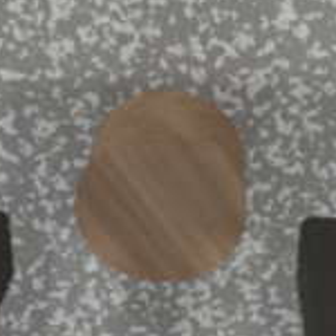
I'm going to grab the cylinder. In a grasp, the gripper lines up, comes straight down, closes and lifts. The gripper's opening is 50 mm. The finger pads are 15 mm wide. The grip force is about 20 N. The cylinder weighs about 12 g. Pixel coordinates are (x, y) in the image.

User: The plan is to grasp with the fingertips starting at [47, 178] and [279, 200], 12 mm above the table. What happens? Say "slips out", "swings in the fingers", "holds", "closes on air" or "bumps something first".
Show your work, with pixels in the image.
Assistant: Way in: clear.
The fingers overlap it by 8 mm from their tips.
Width at the pads: 34 mm
Once gripped, the pads press on it head-on.
Weight: about 12 g
Center of mass: [164, 183], 1 mm horizontally from the middle of where it's gripped
The pads can hold that.
Answer: holds
